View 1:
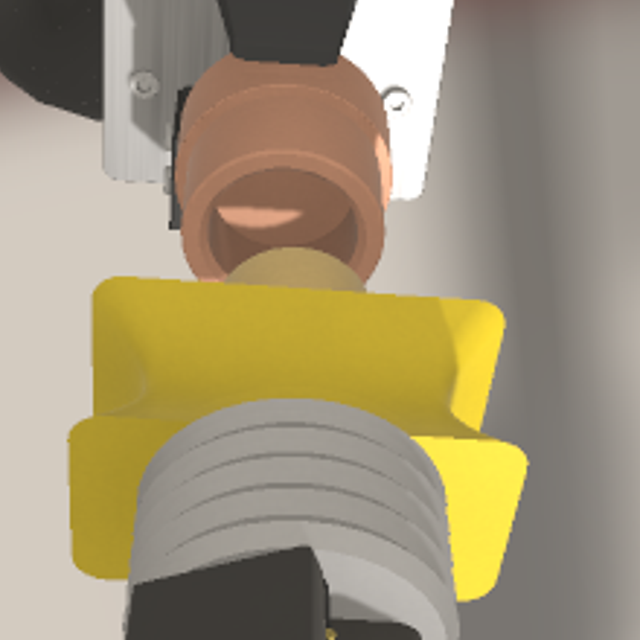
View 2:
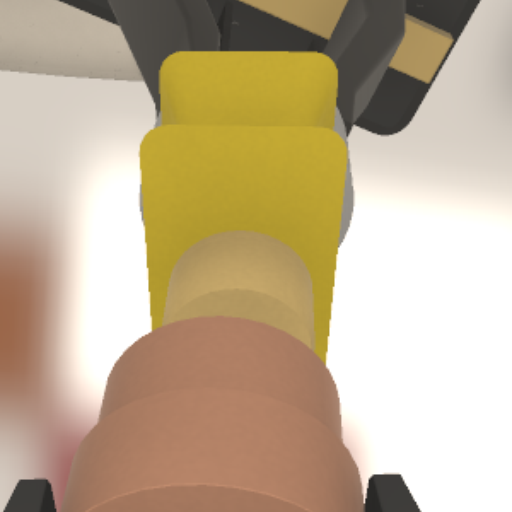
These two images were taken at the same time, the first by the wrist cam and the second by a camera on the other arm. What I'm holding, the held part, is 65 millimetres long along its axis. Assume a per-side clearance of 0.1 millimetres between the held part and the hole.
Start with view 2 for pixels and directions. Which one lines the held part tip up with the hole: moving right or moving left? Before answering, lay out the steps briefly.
Tip at (236, 350), hole at (221, 408)
Gap along the axis ≈ 11.9 mm
Pushed straight in, it lands at (232, 418)
Its miss has a component of 12.1 px right
Scale that way ≈ 9.25 px/mm
Offset = 12.1 / 9.25 = 1.3 mm
So: Left
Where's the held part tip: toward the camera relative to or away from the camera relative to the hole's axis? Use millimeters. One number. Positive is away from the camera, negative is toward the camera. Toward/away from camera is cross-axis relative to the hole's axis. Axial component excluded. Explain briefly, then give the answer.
View 2: tip at (236, 350), hole at (221, 408)
View 1: tip at (292, 308), hole at (282, 239)
Let g be the gap along the axis, d the offset away from view 2's camera, and s the offset to the right in view 2
s ≈ 1.3 mm
In view 2 it looks 7.1 mm out along the axis: 0.68 g - 0.74 d + 0.01 s = 7.1
In view 1 it looks 1.3 mm across the axis (right is positive): 1.0 d - 0.02 s = 1.3
Solving: g = 11.9 mm, d = 1.3 mm
So: 1.3
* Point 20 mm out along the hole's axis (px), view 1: (281, 342)
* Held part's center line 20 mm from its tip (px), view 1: (292, 422)
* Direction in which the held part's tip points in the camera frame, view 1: [0.02, -0.70, 0.72]
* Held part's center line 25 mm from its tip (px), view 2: (243, 238)
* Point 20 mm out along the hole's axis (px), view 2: (229, 300)
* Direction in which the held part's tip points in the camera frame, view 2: [-0.07, 0.68, -0.73]
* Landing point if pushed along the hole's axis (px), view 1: (293, 248)
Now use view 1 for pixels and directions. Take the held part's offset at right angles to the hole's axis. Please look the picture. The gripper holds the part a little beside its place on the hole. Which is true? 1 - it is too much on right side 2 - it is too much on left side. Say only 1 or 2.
1
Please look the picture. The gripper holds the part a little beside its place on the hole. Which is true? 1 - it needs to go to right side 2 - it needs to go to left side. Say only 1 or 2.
2
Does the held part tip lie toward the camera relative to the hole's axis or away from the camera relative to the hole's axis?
Away
